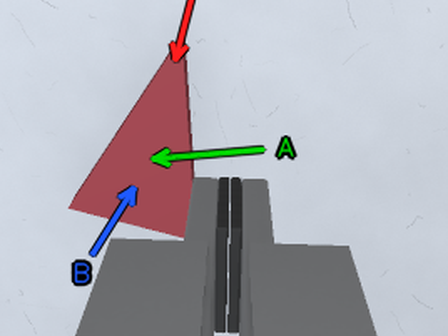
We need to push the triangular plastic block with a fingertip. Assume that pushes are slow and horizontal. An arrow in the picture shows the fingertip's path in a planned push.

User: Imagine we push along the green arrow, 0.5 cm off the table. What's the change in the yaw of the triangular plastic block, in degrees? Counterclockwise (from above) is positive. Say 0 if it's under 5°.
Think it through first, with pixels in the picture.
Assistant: The push goes from (262, 149) to (154, 158).
In the picture, it goes mostly left.
The center of mass is at (149, 160).
The push's line passes through the center of mass.
Pushing left, through the center of mass, slides it with almost no turn.
Answer: 0
